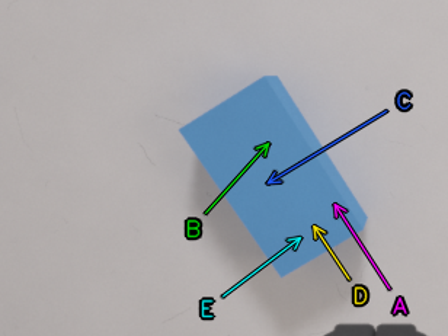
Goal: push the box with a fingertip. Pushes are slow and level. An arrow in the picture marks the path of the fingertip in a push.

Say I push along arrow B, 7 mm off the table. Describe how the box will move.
It slides, and turns clockwise by about 35° (seen from above).
